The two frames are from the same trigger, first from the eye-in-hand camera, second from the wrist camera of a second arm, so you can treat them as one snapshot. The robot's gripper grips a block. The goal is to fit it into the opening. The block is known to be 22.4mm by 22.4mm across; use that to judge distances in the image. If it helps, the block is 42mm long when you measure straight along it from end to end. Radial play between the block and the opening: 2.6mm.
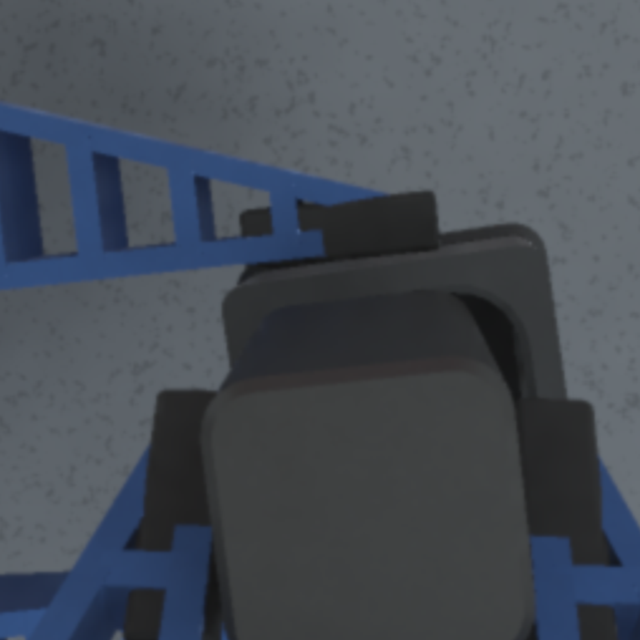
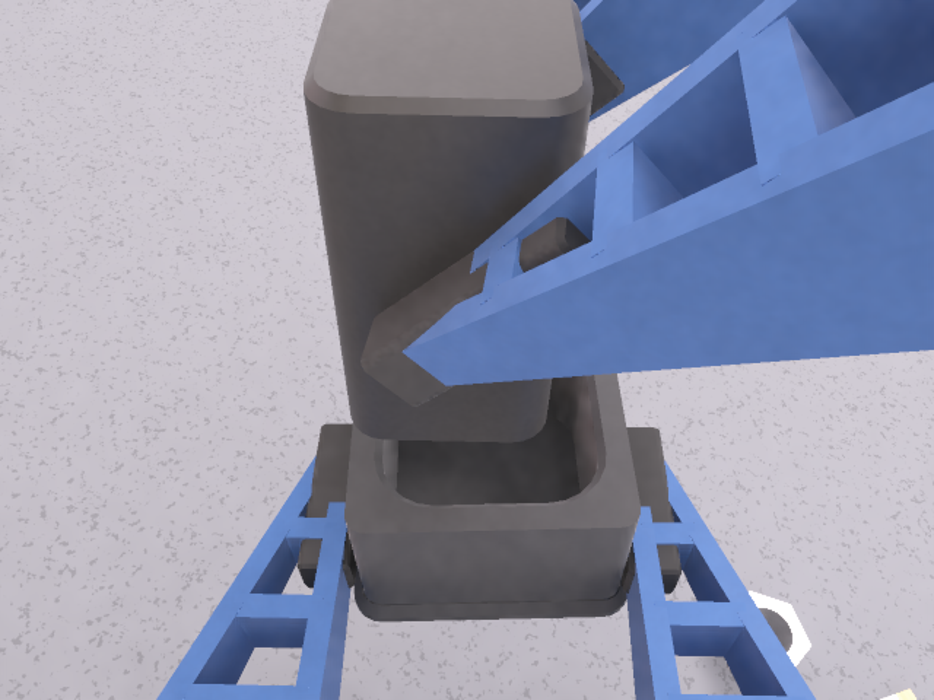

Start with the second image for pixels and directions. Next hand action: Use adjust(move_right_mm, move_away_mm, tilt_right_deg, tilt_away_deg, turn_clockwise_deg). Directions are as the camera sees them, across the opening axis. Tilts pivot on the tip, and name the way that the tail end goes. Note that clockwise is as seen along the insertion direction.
adjust(4.7, 2.4, -2, -2, -2)
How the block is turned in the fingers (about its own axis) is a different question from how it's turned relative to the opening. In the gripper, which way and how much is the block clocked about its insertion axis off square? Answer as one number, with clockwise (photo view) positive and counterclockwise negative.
-8°
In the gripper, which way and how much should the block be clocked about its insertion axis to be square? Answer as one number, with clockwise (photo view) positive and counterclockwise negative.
8°
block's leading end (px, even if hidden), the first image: (370, 406)
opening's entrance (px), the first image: (403, 428)
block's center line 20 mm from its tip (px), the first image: (369, 452)
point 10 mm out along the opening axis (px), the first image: (401, 446)
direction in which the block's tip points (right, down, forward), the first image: [0.06, -0.09, 0.99]
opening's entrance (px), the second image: (488, 408)
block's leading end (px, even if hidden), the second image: (450, 370)
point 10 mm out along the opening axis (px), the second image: (488, 360)
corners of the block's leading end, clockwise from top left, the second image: (373, 309), (532, 312), (539, 441), (355, 437)
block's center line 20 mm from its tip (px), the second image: (450, 241)
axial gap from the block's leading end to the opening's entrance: 11.2 mm
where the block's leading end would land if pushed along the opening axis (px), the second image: (453, 424)
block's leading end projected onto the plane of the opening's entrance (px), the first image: (375, 388)
